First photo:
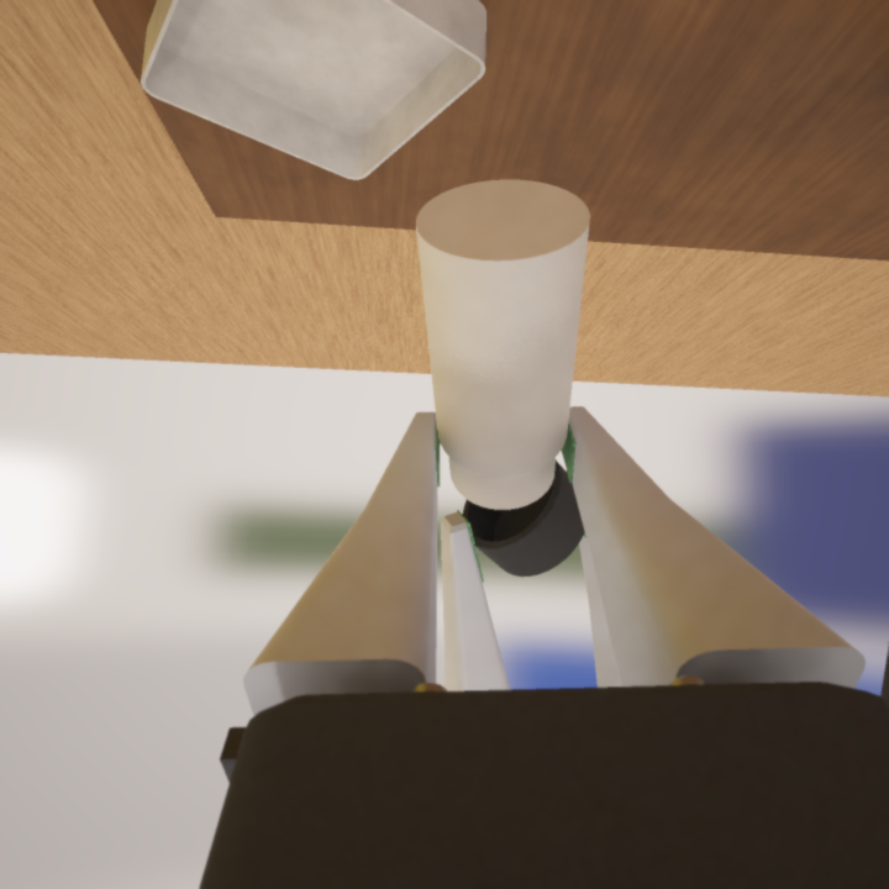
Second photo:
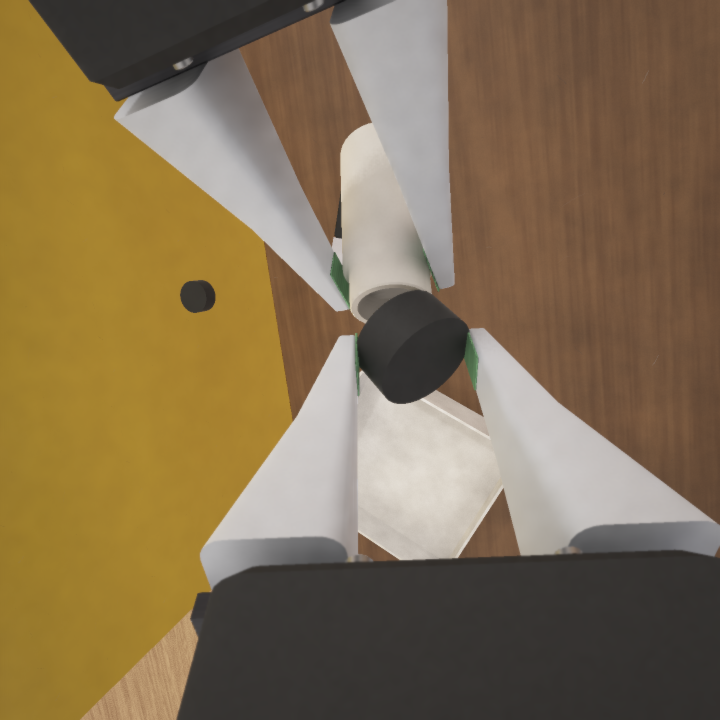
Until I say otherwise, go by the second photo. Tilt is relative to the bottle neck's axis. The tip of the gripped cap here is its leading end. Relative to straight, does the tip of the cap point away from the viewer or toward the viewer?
away
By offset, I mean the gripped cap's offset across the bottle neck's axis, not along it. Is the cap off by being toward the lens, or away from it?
Toward the lens, 1.1 mm.
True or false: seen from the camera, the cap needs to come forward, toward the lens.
False
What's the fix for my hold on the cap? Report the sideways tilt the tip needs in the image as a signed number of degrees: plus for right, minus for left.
32°
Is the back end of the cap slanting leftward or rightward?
It slants rightward.
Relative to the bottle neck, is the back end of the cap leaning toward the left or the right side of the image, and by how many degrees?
Toward the right side, 32 degrees
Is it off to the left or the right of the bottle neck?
right
